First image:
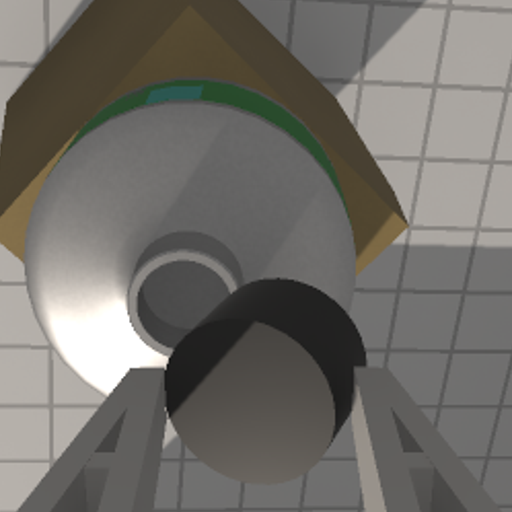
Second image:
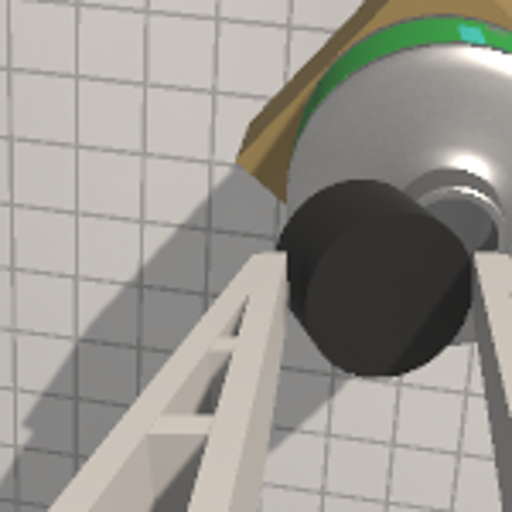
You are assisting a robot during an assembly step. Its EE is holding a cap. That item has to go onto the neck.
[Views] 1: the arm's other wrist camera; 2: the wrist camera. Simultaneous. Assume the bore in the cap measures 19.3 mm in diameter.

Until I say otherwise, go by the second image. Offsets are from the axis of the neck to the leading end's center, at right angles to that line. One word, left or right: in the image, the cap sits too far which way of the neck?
left
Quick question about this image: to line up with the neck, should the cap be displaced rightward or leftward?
It should be displaced rightward.
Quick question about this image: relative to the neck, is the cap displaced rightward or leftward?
It's displaced leftward.
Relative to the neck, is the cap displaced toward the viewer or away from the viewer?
Toward the viewer
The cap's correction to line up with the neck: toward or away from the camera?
Away
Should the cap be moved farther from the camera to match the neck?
Yes
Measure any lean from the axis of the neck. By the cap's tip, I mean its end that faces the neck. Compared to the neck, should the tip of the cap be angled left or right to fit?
Right.
